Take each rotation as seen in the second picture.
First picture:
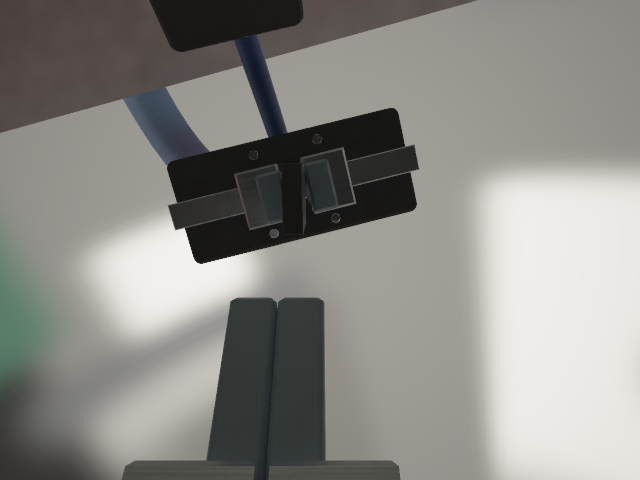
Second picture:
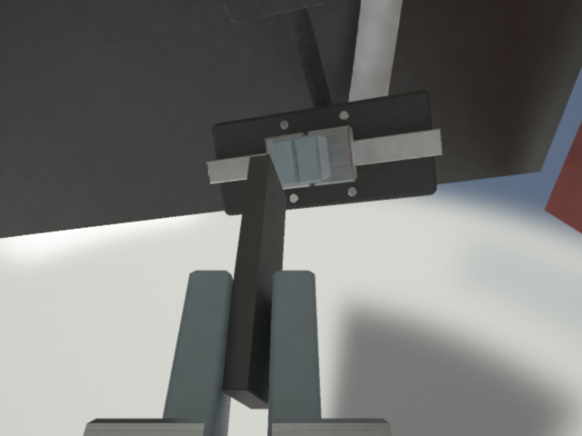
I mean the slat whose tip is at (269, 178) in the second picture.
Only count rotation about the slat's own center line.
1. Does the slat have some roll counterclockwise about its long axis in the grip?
yes
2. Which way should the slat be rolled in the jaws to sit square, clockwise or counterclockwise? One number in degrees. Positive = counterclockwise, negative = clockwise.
-12.9
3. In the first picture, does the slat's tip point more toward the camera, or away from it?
toward
